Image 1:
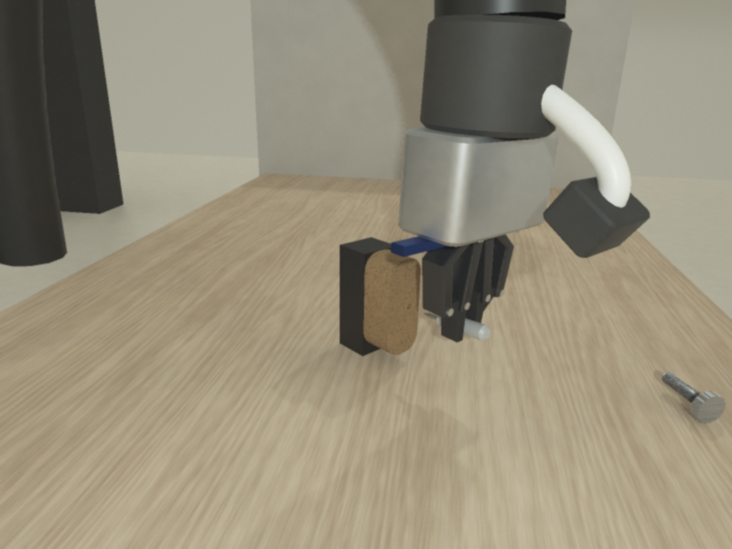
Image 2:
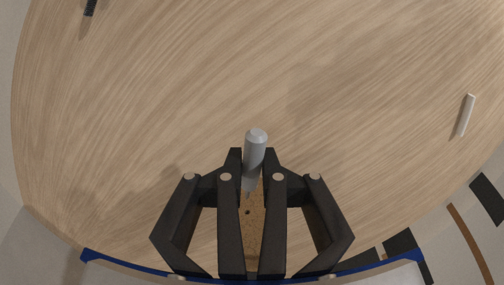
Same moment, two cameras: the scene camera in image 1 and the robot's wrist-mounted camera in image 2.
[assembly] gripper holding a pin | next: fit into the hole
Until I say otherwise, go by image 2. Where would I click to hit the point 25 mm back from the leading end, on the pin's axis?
(250,176)
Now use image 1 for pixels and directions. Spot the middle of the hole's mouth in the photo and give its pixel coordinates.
(409,307)
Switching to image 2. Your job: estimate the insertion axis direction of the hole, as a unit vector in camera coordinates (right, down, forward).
[0.00, 0.82, 0.57]
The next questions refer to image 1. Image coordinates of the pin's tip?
(423,313)
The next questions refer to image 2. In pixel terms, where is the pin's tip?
(246,199)
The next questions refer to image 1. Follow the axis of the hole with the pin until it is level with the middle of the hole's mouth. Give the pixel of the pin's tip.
(409,307)
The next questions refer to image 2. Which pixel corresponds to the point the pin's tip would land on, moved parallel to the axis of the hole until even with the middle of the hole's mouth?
(246,211)
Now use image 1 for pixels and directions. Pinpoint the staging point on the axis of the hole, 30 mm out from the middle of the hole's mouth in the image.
(442,321)
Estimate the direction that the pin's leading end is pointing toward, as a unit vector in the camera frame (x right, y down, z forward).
[-0.59, -0.17, 0.79]
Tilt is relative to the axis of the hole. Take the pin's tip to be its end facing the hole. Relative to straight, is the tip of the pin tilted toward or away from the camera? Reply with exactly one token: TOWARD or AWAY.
AWAY
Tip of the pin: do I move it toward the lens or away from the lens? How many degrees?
Toward the lens, 9°
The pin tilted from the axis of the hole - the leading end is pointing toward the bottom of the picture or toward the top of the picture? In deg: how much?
4° down
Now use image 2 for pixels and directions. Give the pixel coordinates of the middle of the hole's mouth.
(246,211)
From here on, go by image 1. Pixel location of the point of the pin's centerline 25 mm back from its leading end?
(450,321)
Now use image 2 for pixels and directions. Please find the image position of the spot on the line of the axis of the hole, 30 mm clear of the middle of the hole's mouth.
(246,181)
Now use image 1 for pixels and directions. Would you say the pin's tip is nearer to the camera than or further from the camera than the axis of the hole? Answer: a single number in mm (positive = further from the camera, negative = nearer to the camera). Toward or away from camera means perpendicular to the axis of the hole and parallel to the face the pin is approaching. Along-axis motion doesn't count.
0
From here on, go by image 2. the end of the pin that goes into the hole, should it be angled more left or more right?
right
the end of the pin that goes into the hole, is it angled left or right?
left
